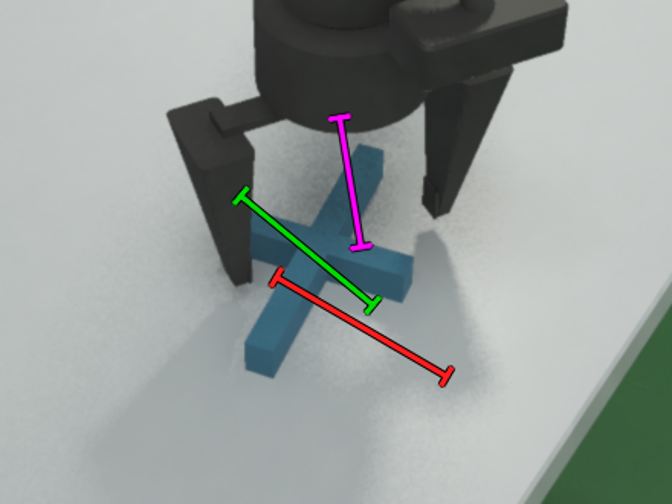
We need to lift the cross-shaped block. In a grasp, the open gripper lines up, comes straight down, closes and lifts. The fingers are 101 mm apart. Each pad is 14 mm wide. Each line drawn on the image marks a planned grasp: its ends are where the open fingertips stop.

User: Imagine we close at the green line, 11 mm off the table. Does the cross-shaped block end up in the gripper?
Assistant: Yes
